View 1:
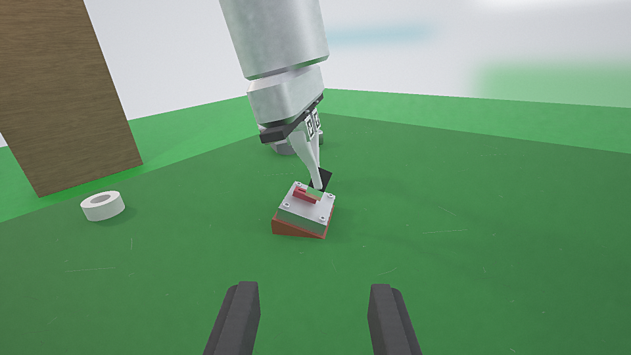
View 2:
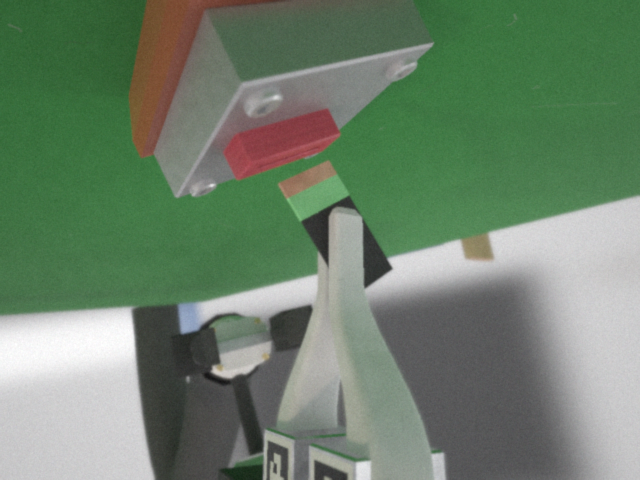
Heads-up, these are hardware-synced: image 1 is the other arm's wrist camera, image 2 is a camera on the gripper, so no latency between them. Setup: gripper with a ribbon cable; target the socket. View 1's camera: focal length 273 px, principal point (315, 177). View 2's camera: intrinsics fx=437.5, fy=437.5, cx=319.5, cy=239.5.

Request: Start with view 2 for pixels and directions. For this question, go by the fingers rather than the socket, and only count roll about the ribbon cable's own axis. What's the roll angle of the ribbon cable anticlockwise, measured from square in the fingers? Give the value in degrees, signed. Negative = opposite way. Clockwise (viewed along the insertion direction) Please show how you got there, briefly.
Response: Across its tip, its midline runs from (278, 183) to (327, 161)
Square in the fingers, that would run from (278, 183) to (327, 161)
So it's rolled about 0°
Answer: 0

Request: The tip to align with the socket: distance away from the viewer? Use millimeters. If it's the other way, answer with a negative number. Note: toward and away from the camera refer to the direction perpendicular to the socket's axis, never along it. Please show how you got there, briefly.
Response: View 2: tip at (304, 171), socket at (290, 157)
View 1: tip at (312, 197), socket at (306, 192)
Let g be the gap along the axis, d the offset away from view 2's camera, and s the offset to the right in view 2
s ≈ 1.3 mm
In view 2 it looks 4.5 mm out along the axis: 0.98 g + 0.21 d = 4.5
In view 1 it looks -3.4 mm out along the axis: 0.84 g - 0.48 d + 0.26 s = -3.4
Solving: g = 2.1 mm, d = 11.5 mm
Answer: -11.5

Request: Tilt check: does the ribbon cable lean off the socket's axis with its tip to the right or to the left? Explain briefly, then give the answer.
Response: Tip at (304, 171)
30 mm back along its center line: (369, 280)
If it were straight, that would be at (360, 284)
The difference has a component of 10.1 px to the right
At about 4.21 px/mm, that's 10.1 / 4.21 = 2.4 mm
Its back end leans asin(2.4 / 30) = 5° that way, so its tip points to the left
Answer: left

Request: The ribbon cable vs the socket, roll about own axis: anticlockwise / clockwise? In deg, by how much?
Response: anticlockwise, 1 degree

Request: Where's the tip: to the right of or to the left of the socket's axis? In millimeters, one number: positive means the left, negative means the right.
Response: -1.3

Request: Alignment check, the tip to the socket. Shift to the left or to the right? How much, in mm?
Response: left, 1.3 mm
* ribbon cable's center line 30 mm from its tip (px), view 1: (323, 170)
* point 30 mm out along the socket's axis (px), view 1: (315, 165)
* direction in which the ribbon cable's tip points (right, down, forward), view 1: [-0.34, 0.83, 0.45]
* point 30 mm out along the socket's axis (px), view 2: (353, 284)
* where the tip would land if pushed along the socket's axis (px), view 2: (300, 163)
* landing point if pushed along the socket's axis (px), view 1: (311, 199)

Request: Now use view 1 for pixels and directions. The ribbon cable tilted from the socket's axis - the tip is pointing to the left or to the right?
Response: left

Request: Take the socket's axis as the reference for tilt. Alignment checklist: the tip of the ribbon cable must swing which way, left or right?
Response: right
